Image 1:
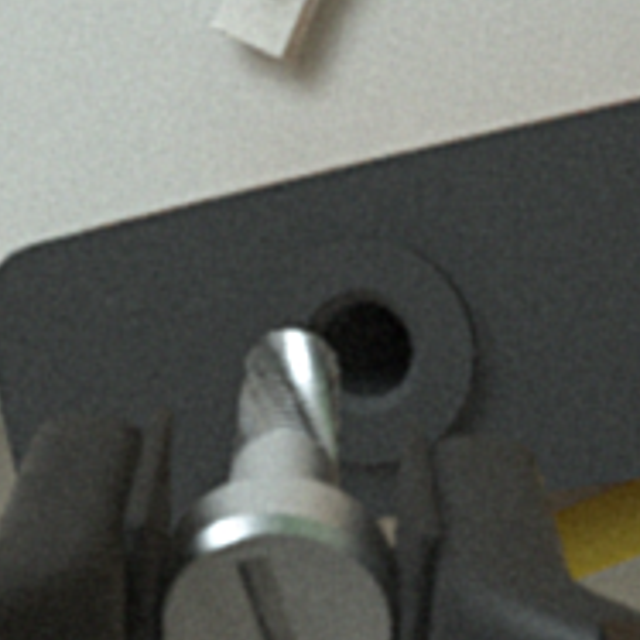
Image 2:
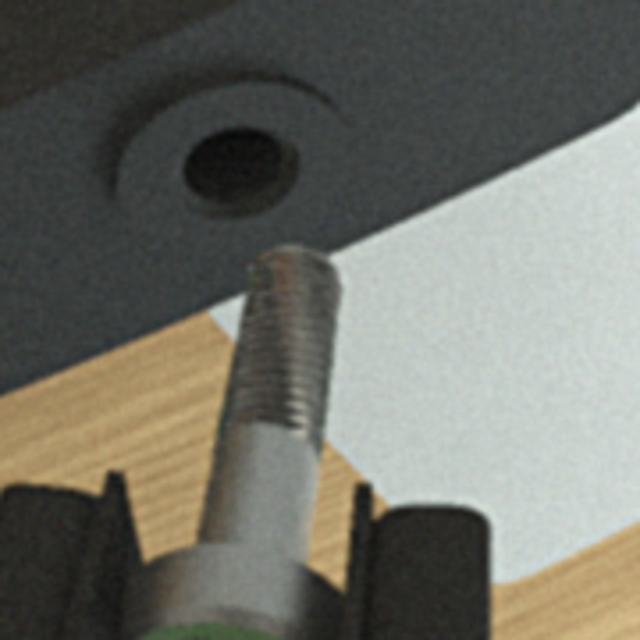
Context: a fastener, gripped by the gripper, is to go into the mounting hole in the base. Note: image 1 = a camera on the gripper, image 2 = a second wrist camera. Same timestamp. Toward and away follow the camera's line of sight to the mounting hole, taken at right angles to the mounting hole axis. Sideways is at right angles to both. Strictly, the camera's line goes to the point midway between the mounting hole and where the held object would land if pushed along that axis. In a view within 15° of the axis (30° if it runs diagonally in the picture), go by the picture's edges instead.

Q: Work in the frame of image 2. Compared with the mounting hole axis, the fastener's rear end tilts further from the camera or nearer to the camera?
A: nearer
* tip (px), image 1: x=290, y=371
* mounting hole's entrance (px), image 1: x=362, y=352
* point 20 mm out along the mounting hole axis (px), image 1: x=288, y=390
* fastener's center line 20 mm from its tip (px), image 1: x=285, y=475
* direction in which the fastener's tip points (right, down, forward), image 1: [-0.02, -0.35, 0.94]
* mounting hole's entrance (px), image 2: x=236, y=174
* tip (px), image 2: x=296, y=279
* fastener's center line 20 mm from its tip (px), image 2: x=267, y=451
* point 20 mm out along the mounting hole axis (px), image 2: x=289, y=346
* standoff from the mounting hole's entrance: 13.3 mm
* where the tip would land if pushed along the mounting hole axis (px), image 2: x=261, y=169
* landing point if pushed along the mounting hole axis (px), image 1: x=339, y=348
